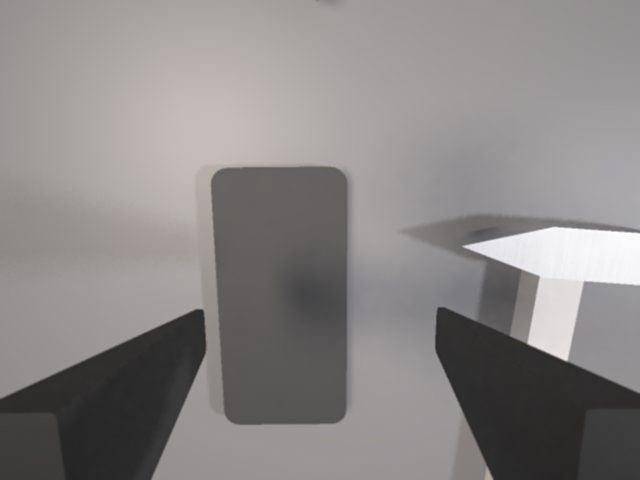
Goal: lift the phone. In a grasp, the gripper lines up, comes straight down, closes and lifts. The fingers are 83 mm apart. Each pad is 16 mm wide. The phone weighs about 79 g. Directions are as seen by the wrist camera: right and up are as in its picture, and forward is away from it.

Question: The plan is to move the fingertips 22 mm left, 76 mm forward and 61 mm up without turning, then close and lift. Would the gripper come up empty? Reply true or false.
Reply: false

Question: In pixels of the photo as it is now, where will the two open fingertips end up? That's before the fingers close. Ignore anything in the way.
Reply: (204, 188) and (356, 187)

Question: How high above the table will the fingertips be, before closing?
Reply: 2 mm

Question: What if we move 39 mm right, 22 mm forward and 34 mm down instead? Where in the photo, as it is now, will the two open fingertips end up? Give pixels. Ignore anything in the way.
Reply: (314, 401) and (514, 400)

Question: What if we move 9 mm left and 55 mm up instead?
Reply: (181, 178) and (411, 176)

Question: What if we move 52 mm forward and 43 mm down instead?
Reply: (235, 394) and (405, 392)

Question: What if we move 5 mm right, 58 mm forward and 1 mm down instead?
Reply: (247, 306) and (412, 305)

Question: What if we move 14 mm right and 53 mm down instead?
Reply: (244, 476) and (474, 474)

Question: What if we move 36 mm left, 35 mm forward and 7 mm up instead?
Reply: (146, 296) and (331, 295)
